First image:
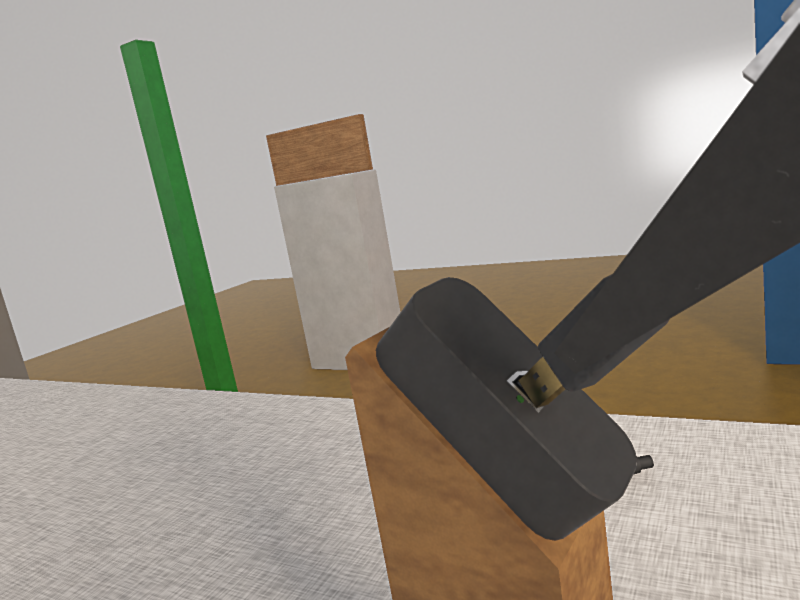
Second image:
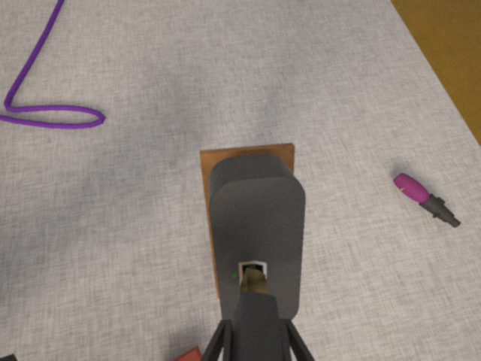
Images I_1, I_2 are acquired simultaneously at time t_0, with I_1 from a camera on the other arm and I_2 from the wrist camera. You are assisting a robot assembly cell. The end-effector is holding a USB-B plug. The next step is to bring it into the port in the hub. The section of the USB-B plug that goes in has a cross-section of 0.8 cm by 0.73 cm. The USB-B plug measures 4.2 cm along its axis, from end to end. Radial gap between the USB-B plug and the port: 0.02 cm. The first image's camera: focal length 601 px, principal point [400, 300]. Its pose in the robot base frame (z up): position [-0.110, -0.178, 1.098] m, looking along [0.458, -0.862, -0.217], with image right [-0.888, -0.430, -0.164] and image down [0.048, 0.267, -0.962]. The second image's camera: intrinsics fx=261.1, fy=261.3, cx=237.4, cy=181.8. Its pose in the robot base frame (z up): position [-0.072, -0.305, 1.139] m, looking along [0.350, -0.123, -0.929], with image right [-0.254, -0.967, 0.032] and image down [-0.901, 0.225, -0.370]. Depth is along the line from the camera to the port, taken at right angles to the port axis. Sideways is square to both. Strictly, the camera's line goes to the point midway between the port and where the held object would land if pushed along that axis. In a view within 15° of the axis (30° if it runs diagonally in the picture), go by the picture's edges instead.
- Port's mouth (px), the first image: [530, 388]
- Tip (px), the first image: [536, 391]
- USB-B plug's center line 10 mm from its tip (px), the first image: [560, 369]
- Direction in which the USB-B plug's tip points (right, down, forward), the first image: [-0.41, 0.62, 0.67]
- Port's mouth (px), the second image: [253, 272]
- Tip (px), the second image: [253, 277]
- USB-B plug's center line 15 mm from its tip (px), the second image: [254, 314]
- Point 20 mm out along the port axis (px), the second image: [263, 323]
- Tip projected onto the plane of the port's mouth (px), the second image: [252, 275]
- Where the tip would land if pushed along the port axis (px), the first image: [534, 393]
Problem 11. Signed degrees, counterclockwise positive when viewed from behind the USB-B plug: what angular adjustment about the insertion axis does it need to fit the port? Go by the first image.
+19
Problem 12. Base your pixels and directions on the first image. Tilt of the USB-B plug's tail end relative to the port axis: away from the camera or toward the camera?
Toward
